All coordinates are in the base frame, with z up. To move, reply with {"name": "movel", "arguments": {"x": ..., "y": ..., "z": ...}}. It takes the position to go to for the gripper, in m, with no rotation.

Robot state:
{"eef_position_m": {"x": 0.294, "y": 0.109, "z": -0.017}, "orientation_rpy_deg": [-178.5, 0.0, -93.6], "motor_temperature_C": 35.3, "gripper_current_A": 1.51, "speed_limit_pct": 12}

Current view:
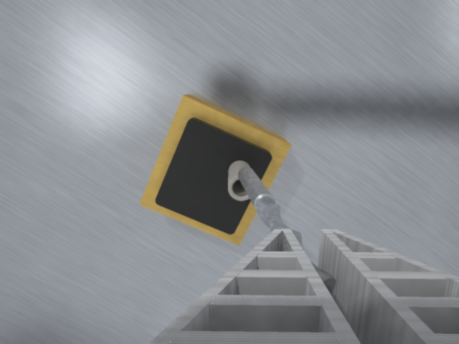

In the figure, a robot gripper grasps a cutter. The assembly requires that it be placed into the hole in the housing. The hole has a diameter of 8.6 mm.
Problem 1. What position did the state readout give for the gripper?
{"x": 0.294, "y": 0.109, "z": -0.017}
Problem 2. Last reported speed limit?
12%
